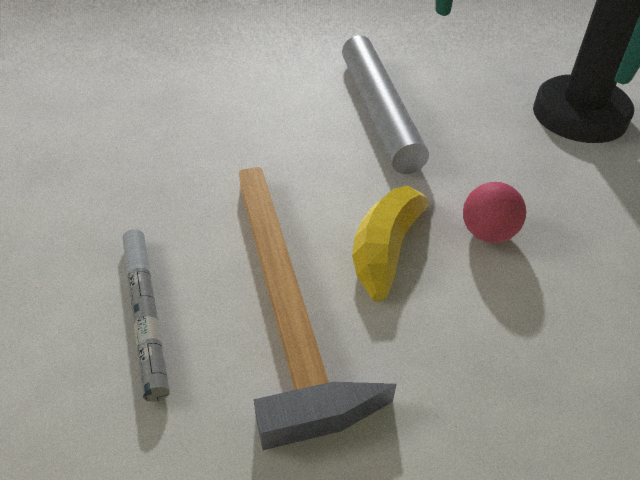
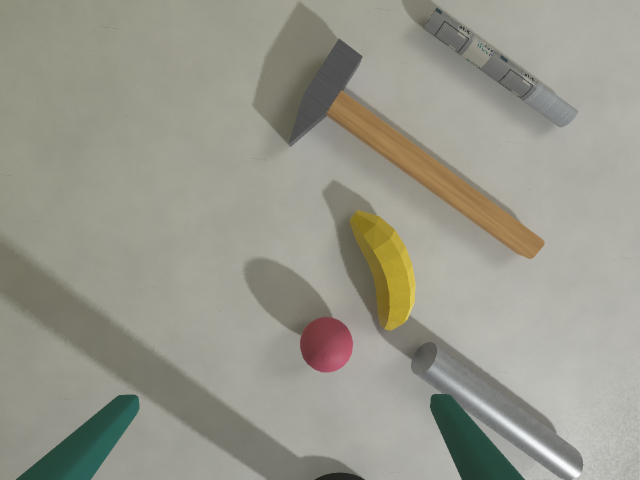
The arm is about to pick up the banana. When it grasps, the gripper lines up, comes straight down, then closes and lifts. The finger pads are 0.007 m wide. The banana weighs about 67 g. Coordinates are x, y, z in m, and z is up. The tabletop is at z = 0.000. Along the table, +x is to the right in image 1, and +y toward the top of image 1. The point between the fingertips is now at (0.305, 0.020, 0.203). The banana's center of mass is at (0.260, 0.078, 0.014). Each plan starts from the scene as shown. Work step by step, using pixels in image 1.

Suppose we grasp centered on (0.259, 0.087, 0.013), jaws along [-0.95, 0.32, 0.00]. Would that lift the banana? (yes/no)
Open fingertips: (330, 211) and (441, 238)
Their height above the table: 0.013 m
Way in: clear.
The fingers overlap it by 0.018 m from their tips.
Width at the pads: 0.035 m
Once gripped, the pads press on it about 10° from head-on.
Weight: about 67 g
Center of mass: (387, 231), 0.008 m horizontally from the middle of where it's gripped
The pads can hold that.
Answer: yes

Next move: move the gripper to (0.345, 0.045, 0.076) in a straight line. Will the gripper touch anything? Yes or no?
Path of the gripper's tip: (526, 44) to (529, 203)
Height above the table: 0.203 m to 0.076 m
Nothing is in the way.
Answer: No

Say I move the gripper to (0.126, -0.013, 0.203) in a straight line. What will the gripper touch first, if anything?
Path of the gripper's tip: (526, 44) to (141, 75)
Height above the table: 0.203 m to 0.203 m
Nothing is in the way.
Answer: Nothing
